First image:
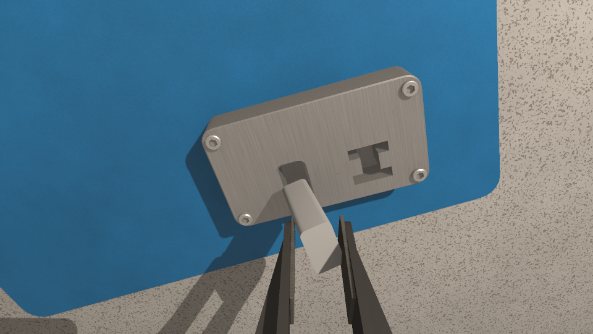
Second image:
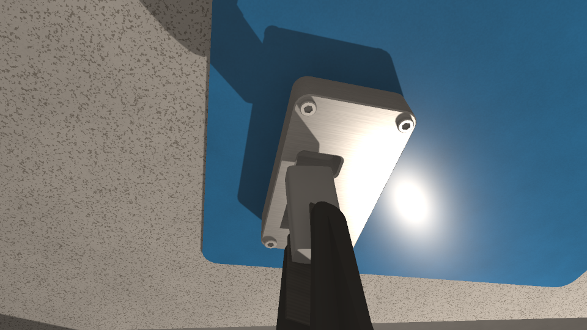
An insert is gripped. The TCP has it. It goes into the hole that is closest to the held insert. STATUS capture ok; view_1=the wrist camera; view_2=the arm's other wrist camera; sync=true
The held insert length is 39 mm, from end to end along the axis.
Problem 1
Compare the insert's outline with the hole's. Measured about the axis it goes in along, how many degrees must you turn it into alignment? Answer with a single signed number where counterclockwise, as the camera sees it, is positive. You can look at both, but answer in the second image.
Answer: -5 degrees
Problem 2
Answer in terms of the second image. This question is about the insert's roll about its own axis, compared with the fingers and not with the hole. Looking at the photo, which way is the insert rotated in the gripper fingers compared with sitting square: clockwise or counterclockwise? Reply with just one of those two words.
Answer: counterclockwise
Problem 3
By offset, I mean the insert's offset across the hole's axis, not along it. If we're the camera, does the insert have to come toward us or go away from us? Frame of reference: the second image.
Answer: away from us
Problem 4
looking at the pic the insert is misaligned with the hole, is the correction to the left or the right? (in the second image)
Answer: to the right
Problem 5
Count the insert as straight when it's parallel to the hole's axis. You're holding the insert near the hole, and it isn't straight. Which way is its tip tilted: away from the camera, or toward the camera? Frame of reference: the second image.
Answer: toward
